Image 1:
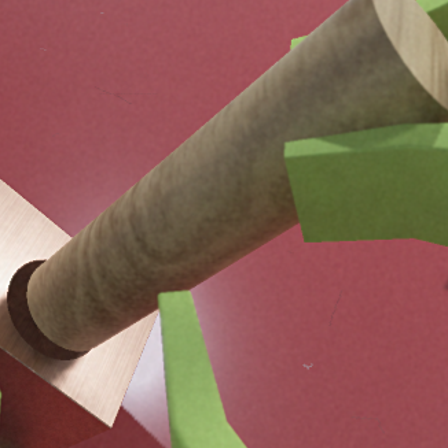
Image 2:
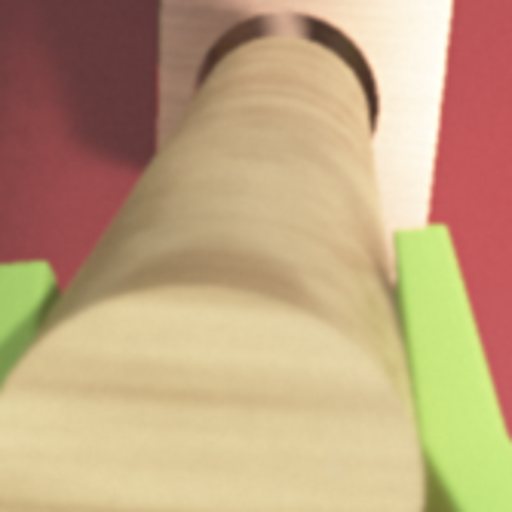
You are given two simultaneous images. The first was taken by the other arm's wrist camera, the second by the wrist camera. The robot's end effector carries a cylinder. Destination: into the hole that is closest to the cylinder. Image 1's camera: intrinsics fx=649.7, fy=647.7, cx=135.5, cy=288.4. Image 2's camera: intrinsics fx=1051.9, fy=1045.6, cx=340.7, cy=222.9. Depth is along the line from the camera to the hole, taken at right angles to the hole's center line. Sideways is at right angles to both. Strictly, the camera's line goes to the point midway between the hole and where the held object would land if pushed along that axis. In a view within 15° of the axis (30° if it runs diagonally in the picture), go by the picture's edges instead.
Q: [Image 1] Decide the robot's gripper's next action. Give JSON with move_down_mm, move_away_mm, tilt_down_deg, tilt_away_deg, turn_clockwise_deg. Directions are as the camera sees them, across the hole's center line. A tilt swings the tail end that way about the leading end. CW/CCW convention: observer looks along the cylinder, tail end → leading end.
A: {"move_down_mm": -1.7, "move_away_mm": -0.3, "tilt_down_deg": 0, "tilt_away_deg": 0, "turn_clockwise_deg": 0}
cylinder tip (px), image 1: x=71, y=304
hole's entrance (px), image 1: x=56, y=308
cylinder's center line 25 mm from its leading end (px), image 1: x=119, y=269
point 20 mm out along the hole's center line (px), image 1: x=92, y=281
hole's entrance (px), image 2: x=286, y=105
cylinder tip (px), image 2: x=282, y=122
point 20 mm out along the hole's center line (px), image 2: x=280, y=130
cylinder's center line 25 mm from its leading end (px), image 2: x=274, y=157
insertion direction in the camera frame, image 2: [-0.01, -0.30, 0.95]
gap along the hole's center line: 0.60 cm
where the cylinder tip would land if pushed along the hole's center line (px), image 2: x=284, y=115
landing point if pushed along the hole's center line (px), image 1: x=60, y=312

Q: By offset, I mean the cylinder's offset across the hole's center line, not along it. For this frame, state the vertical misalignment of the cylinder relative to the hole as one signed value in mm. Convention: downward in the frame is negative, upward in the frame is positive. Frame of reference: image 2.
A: -1.7 mm

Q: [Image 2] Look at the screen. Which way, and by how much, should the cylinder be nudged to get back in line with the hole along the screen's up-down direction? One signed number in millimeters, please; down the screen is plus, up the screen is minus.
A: -1.7 mm
